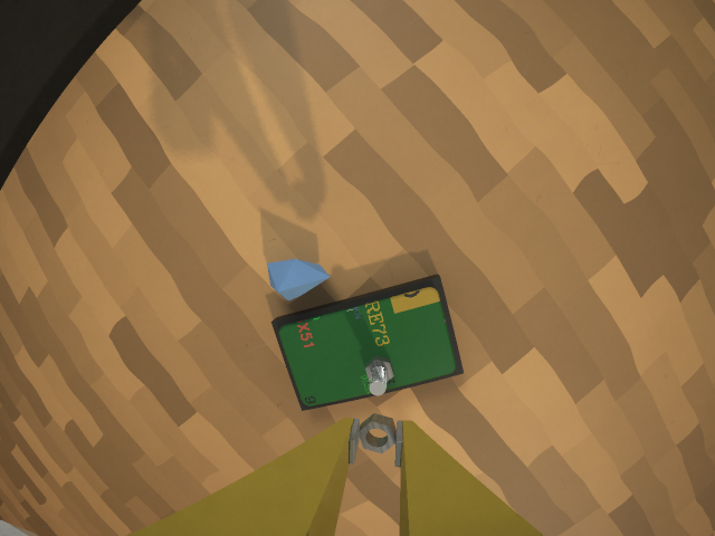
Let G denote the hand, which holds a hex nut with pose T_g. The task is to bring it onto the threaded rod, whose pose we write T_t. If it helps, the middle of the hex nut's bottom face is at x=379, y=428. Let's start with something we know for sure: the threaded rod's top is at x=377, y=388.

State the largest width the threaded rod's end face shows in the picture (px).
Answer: 17 px
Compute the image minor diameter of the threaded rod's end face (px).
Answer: 15 px
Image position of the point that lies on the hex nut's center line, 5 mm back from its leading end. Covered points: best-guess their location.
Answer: x=377, y=435
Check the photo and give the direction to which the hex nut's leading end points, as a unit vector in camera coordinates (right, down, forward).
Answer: [0.18, -0.14, 0.97]
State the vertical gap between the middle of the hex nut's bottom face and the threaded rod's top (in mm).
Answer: 31.9 mm
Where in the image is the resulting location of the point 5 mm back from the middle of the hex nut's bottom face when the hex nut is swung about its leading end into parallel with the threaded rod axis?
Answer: x=378, y=435
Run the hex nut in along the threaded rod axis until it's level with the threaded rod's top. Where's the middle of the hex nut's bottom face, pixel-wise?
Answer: x=382, y=395
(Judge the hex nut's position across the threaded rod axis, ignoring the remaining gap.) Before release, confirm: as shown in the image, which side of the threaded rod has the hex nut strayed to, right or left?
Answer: Right
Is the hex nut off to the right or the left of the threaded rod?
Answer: It's off to the right.
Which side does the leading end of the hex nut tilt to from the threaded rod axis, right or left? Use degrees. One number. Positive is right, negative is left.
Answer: +5
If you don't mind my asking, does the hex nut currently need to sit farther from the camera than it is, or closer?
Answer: closer
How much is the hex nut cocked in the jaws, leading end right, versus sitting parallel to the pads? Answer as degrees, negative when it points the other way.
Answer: +5
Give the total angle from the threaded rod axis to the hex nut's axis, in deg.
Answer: 5°
